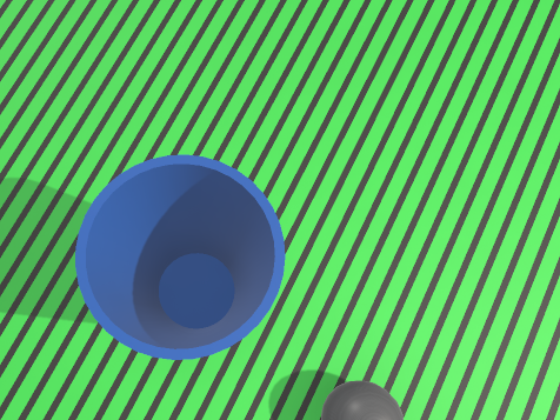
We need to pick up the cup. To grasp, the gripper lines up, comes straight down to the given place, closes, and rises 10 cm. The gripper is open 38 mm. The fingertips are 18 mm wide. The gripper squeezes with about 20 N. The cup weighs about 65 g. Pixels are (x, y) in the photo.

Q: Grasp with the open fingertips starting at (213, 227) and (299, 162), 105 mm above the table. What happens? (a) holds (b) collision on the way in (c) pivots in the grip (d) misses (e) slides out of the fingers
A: d
